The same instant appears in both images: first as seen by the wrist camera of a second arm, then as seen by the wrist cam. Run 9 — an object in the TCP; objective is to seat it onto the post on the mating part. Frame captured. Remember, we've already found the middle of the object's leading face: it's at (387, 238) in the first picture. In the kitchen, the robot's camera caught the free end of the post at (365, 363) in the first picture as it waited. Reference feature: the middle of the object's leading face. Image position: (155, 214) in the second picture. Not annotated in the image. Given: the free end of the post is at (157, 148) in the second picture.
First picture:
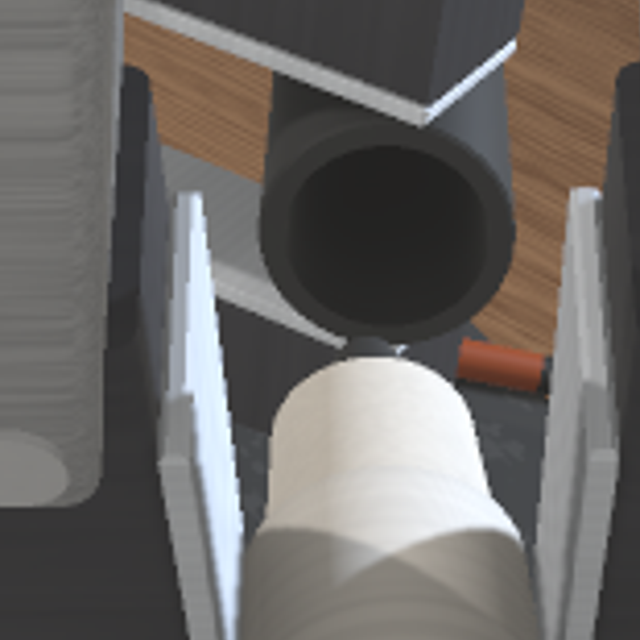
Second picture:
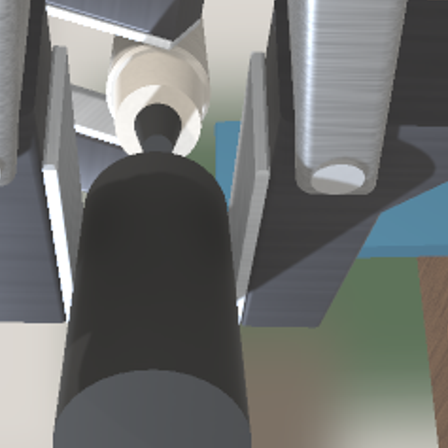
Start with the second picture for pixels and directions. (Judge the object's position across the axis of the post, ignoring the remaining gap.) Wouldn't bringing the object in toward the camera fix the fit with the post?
Yes
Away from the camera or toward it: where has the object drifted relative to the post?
Away from it
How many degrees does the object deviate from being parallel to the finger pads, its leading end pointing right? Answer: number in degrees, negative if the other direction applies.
0
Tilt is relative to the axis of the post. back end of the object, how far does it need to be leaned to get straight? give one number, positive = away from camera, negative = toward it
-4°
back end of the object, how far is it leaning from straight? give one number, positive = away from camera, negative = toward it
+4°
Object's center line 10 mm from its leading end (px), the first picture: (388, 166)
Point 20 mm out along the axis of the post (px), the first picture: (351, 199)
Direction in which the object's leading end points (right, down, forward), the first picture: [0.02, 0.67, -0.74]
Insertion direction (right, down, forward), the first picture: [0.08, 0.68, -0.73]
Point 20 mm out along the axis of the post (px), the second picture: (156, 216)
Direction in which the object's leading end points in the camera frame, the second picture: [-0.03, -0.56, 0.83]
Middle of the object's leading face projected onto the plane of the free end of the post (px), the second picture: (156, 164)
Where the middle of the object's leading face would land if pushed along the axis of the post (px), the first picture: (401, 365)
